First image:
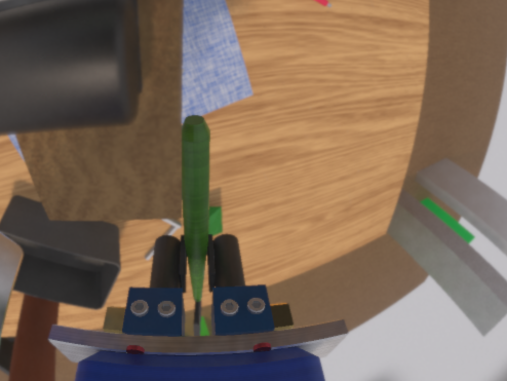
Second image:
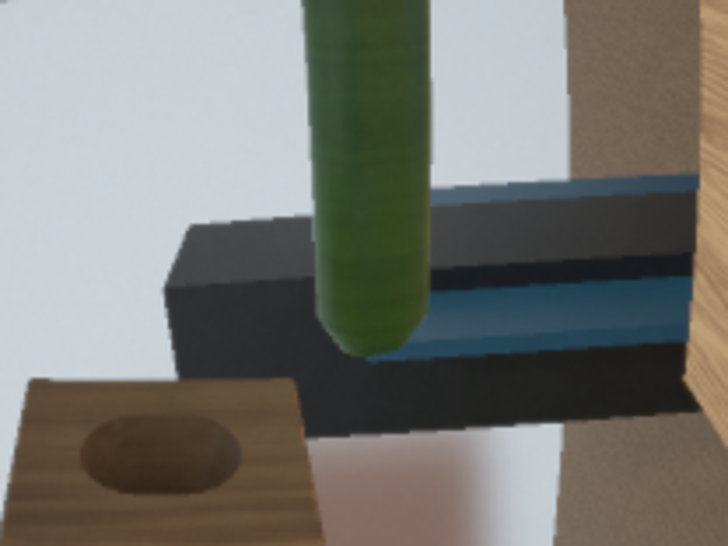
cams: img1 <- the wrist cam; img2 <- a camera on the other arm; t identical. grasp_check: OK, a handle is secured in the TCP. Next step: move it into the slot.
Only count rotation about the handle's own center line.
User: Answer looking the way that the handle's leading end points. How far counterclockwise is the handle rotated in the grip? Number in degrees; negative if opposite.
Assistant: 4
